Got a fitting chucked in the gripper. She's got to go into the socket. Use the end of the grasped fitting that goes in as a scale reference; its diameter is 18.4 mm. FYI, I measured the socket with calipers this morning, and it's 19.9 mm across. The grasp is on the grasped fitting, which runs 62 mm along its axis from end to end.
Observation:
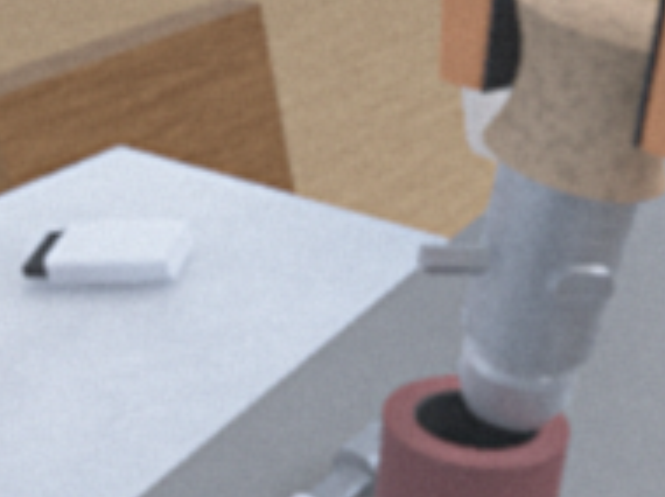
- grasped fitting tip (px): (508, 403)
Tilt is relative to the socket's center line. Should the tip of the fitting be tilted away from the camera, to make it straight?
No
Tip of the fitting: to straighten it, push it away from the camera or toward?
Toward
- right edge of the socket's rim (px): (538, 427)
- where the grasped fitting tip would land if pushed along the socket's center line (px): (506, 418)
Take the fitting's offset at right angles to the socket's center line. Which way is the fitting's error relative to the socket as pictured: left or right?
Right
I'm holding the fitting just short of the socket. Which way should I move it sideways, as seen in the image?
Left.
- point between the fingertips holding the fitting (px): (588, 111)
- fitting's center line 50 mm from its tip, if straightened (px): (555, 86)
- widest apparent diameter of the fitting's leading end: 89 px
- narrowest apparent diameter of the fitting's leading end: 46 px
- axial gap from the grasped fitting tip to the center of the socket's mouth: 2.6 mm
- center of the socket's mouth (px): (477, 418)
